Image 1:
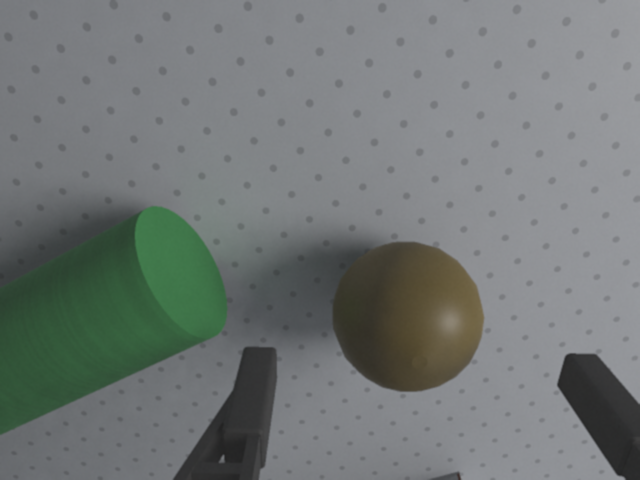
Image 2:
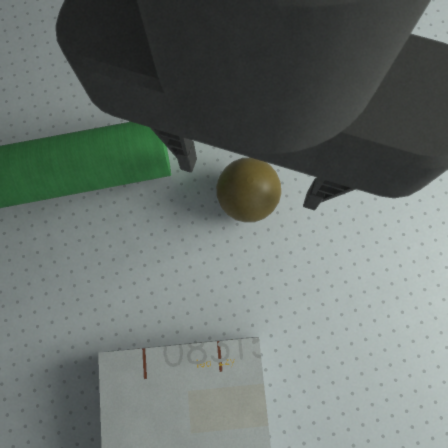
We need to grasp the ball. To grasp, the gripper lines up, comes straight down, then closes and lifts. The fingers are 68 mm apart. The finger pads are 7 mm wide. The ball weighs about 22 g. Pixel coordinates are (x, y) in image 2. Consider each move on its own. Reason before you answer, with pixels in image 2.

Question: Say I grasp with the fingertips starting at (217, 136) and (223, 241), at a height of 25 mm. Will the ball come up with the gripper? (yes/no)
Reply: Way in: clear.
The fingers overlap it by 10 mm from their tips.
They meet a corner or a slope.
That's too steep for friction to hold.
Answer: no

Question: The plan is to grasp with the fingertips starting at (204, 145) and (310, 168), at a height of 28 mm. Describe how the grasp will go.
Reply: Way in: clear.
The fingers overlap it by 5 mm from their tips.
They meet a corner or a slope.
That's too steep for friction to hold.
Answer: It slips out as the fingers close.
